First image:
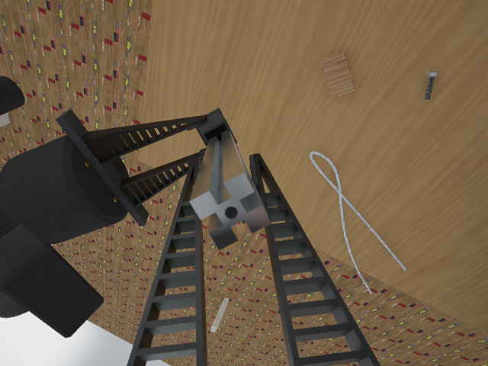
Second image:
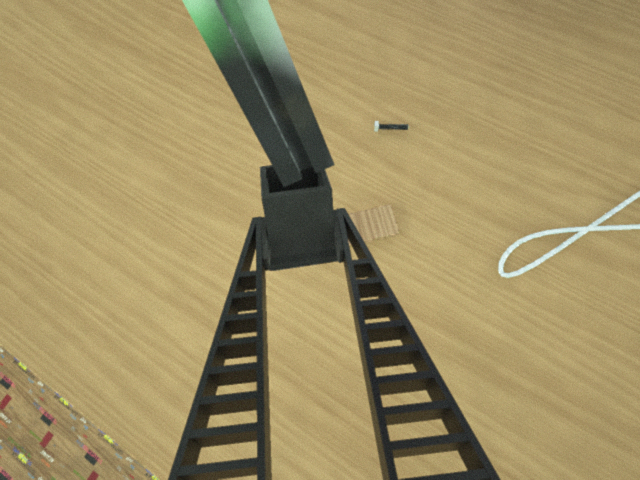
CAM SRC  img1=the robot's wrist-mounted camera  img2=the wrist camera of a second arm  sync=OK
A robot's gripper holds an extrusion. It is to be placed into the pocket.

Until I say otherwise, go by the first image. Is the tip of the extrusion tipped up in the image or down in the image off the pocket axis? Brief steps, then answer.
Tip at [224, 144]
50 mm back along its center line: [225, 156]
If it were straight, that would be at [245, 176]
The difference has a component of 20.2 px up in the image
At about 1.73 px/mm, that's 20.2 / 1.73 = 11.7 mm
Its rear end leans asin(11.7 / 50) = 14° that way, so its tip points down in the image
Answer: Down

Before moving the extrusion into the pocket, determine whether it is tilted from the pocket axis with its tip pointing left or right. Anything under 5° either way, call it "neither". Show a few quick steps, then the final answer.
Tip at [224, 144]
50 mm back along its center line: [225, 156]
If it were straight, that would be at [245, 176]
The difference has a component of 19.2 px left
At about 1.85 px/mm, that's 19.2 / 1.85 = 10.4 mm
Its rear end leans asin(10.4 / 50) = 12° that way, so its tip points right
Answer: Right

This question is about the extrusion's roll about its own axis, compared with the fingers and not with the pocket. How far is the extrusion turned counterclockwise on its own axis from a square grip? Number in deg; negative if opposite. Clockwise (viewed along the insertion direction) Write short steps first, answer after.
Across its tip, its midline runs from [214, 149] to [233, 139]
Square in the fingers, that would run from [213, 145] to [235, 143]
So it's rolled about 22° counterclockwise
Answer: 22

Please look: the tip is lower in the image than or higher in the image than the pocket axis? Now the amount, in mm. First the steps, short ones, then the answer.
Tip at [224, 144], pocket at [219, 138]
Gap along the axis ≈ 3.6 mm
Pushed straight in, it lands at [222, 142]
Its miss has a component of 4.3 px down in the image
Scale that way ≈ 1.38 px/mm
Offset = 4.3 / 1.38 = 3.1 mm
Answer: Lower, 3.1 mm
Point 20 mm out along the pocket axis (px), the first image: [226, 148]
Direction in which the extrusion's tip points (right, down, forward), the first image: [-0.06, -0.25, 0.97]
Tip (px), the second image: [304, 162]
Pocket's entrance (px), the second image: [293, 176]
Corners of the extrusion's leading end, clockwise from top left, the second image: [278, 159], [324, 139], [334, 165], [283, 187]
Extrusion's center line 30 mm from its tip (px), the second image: [257, 60]
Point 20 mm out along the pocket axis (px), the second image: [285, 106]
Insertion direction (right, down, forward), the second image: [0.08, 0.79, 0.60]
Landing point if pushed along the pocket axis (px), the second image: [306, 173]

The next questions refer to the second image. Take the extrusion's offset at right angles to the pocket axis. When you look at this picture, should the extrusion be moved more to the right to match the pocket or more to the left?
left
